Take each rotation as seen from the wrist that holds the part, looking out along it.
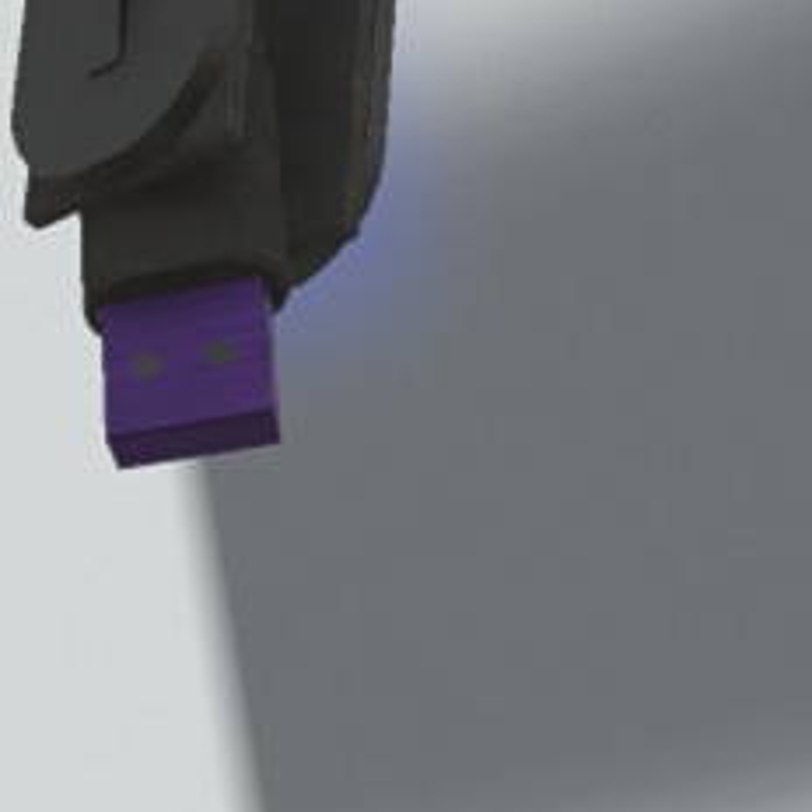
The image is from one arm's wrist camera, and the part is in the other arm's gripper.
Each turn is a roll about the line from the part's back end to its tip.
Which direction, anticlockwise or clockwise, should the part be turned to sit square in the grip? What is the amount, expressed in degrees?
clockwise, 26.5°
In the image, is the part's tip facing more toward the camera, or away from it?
toward
